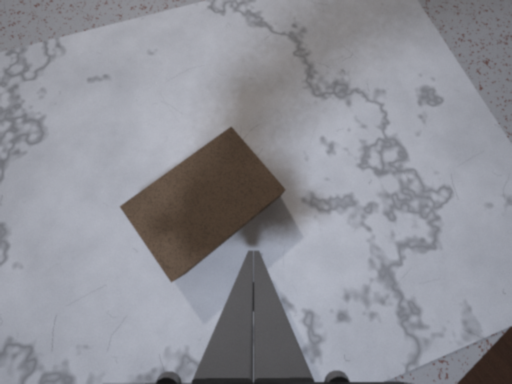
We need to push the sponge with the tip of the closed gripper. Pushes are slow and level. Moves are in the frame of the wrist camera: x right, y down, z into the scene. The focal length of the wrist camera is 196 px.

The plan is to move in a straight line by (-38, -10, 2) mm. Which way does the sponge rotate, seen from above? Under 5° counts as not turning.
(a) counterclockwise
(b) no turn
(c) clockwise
c

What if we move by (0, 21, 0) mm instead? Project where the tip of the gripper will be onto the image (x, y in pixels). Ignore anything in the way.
(253, 286)
